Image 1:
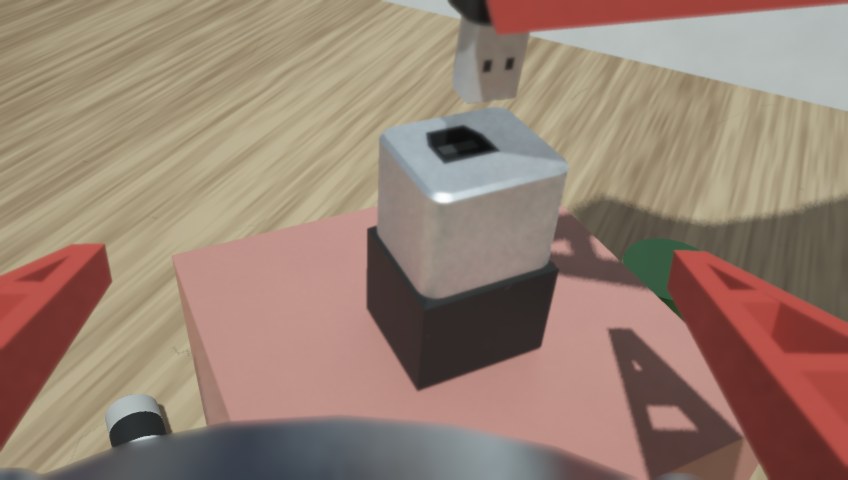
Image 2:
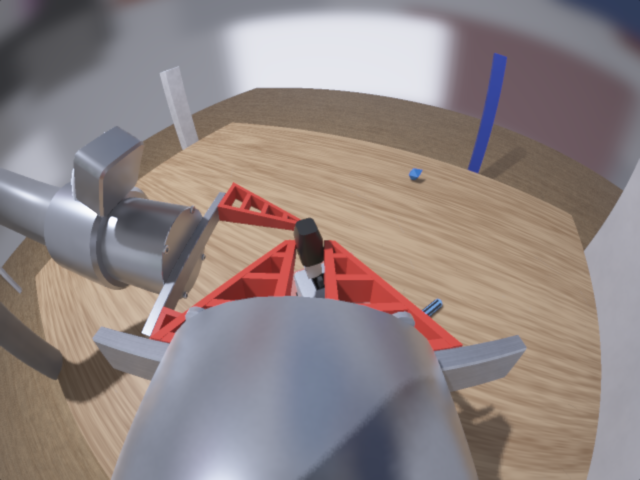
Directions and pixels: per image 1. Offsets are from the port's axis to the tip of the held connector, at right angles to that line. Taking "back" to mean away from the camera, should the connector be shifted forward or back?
back
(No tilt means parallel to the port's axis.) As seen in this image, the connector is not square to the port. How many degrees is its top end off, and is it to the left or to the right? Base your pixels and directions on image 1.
3 degrees, to the right
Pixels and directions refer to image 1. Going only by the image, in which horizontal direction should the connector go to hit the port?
Leftward
